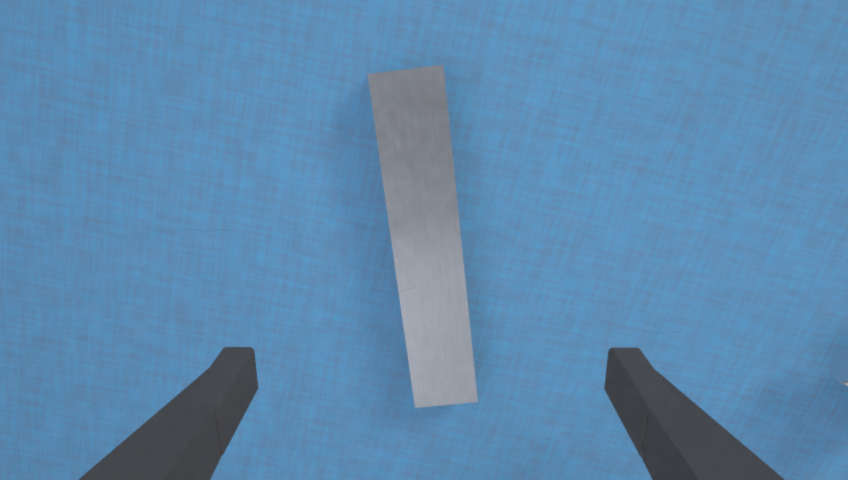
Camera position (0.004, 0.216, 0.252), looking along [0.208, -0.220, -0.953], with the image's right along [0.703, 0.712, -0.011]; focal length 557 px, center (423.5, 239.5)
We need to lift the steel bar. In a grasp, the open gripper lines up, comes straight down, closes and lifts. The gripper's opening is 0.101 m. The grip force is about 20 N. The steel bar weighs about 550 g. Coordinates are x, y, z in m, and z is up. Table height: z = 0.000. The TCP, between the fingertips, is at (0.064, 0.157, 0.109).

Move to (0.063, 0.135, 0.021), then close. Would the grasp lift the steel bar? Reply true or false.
false
